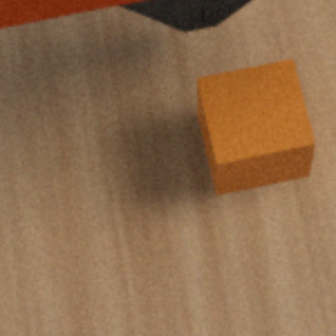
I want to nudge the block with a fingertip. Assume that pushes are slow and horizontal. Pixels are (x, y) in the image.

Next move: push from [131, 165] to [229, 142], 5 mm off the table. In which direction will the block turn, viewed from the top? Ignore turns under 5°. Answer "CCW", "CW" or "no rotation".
no rotation
